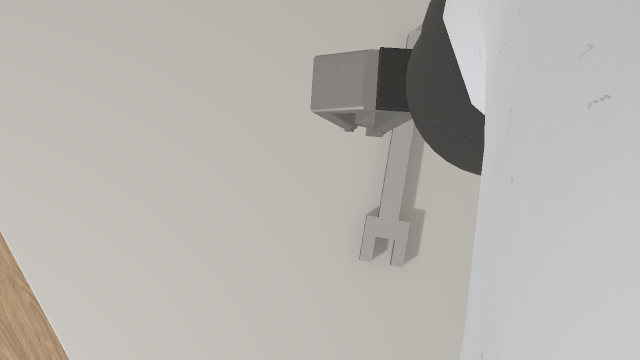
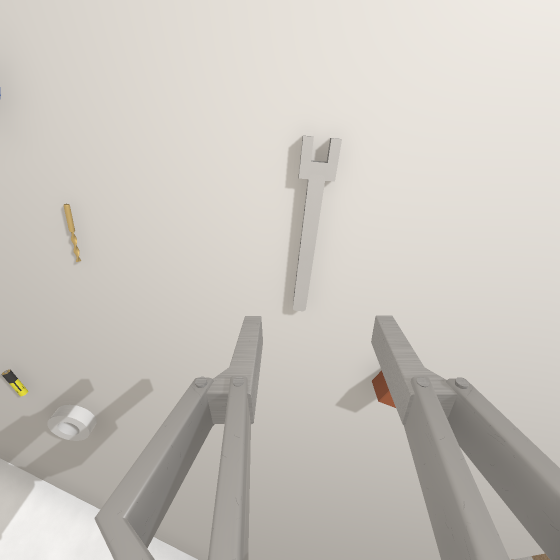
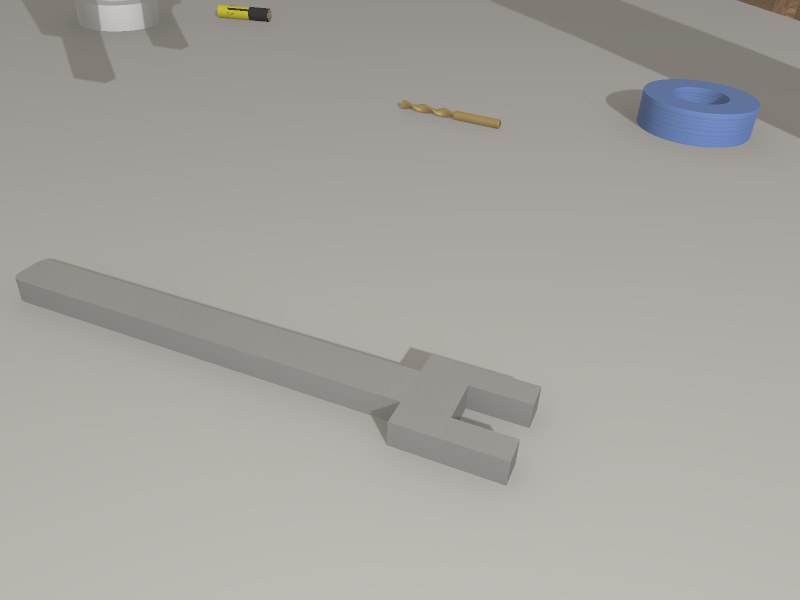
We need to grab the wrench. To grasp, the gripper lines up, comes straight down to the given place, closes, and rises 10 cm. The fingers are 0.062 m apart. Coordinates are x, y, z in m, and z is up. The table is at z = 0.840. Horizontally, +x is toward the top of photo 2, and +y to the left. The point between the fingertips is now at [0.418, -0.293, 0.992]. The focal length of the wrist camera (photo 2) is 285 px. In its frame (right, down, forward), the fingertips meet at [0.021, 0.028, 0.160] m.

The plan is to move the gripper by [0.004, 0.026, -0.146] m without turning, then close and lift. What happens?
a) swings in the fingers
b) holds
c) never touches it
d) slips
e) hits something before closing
e

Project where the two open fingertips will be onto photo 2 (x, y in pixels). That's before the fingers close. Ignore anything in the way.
[247, 233] and [309, 232]

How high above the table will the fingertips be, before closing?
0.006 m

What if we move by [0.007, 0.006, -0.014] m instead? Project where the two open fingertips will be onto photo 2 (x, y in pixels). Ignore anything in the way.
[253, 305] and [357, 304]

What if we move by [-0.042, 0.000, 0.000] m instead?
[264, 382] and [362, 382]

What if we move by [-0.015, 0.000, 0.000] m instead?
[263, 350] and [369, 350]

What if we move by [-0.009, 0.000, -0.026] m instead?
[265, 314] and [360, 314]

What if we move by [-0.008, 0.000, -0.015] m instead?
[264, 324] and [364, 324]

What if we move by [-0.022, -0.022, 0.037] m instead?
[303, 415] and [433, 415]

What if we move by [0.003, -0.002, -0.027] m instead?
[268, 299] and [365, 298]

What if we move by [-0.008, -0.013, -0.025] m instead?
[285, 315] and [381, 315]
